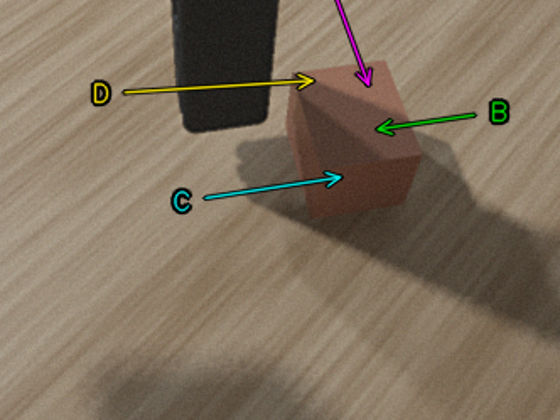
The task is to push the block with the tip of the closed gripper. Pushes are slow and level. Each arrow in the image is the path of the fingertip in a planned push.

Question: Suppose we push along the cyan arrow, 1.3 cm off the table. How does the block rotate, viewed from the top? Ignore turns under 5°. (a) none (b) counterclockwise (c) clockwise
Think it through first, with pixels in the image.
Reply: The push goes from (205, 198) to (340, 177).
In the image, it goes mostly right.
The center of mass is at (348, 138). Projected to the push's height, it's at (349, 132).
The push's line passes below the center of mass.
Pushing right, below the center of mass, turns it counterclockwise.
Answer: b
